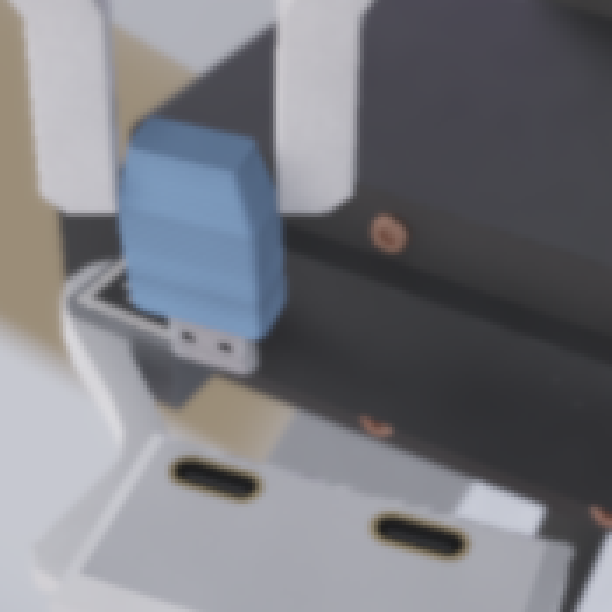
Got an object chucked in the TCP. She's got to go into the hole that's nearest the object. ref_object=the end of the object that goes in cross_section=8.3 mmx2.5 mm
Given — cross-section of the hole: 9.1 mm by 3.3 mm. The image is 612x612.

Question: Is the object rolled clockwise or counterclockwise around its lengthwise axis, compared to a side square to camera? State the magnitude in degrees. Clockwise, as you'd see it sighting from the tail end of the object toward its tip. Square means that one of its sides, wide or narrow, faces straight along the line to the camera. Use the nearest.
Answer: clockwise, 29.2°

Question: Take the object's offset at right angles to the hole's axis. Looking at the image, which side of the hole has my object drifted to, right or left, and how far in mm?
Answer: Right, 1 mm

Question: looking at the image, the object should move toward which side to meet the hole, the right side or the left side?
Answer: the left side

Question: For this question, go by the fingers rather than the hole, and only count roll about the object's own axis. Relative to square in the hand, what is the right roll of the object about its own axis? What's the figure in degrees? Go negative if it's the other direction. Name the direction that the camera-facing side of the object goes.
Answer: -23.7

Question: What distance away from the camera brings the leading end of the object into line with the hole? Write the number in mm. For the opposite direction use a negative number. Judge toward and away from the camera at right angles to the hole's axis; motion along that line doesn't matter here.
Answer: 1

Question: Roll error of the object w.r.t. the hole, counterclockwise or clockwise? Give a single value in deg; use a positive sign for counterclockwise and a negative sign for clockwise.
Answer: -1.2

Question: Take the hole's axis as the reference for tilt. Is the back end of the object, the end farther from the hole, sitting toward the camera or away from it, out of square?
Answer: Toward the camera

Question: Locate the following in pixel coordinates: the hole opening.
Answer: [215, 478]

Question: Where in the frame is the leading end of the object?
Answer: [215, 357]

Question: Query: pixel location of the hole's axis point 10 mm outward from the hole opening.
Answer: [211, 409]

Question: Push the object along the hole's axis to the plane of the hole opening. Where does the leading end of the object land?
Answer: [223, 485]

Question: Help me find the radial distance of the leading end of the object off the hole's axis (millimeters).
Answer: 1 mm
